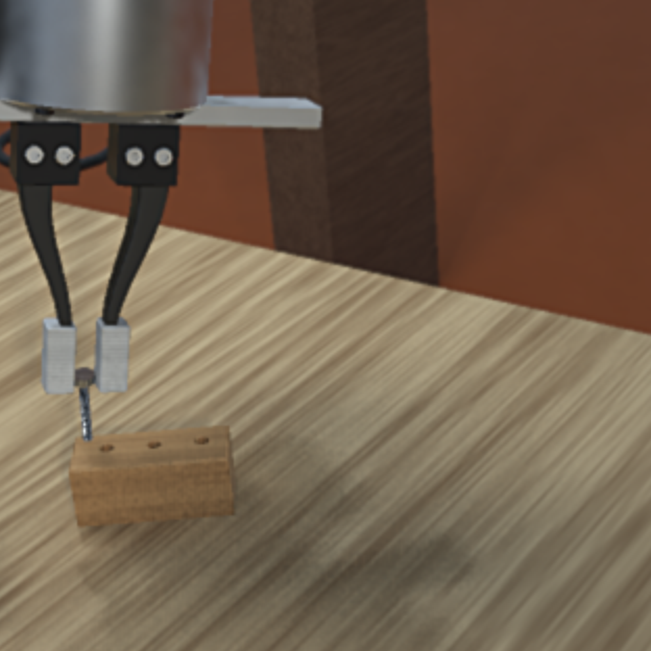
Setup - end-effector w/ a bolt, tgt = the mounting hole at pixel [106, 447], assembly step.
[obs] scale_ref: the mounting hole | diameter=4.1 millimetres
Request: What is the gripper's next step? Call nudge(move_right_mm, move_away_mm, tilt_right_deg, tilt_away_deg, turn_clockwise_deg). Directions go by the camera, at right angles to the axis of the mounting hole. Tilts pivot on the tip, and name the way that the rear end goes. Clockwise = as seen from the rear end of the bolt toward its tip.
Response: nudge(5.1, 0.7, -4, 6, 0)

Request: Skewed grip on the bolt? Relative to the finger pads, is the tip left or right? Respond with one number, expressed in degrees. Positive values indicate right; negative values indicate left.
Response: 8

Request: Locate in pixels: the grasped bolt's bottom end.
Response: [87, 439]

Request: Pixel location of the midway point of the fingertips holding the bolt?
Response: [83, 387]

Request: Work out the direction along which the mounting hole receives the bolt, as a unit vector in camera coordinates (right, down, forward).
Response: [0.11, 0.89, 0.45]

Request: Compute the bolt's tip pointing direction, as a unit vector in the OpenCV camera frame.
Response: [0.02, 0.85, 0.53]

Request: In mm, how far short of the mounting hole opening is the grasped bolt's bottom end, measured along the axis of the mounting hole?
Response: 4.6 mm

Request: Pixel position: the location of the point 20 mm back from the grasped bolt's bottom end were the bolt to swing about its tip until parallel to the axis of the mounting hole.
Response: [77, 380]

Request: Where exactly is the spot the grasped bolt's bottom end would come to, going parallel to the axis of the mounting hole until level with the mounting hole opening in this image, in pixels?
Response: [90, 452]

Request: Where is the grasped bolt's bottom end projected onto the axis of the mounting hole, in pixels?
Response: [104, 434]

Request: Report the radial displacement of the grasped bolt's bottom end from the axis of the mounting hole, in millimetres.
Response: 5.1 mm
